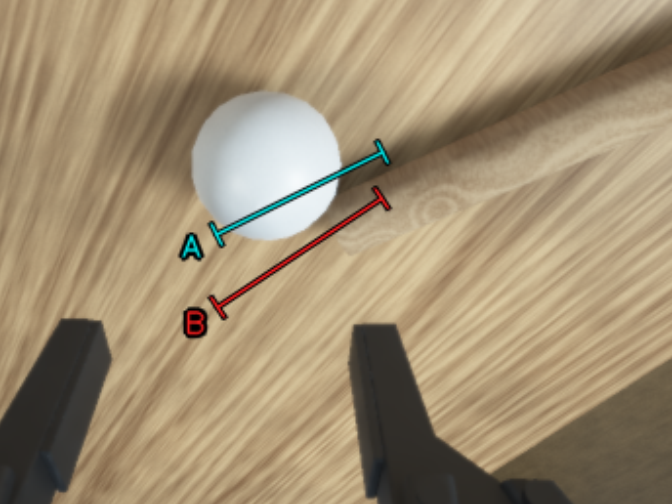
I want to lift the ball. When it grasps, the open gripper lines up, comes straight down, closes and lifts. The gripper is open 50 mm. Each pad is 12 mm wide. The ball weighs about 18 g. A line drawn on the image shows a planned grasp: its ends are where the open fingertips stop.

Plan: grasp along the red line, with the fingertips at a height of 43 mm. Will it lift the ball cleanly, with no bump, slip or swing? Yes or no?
No
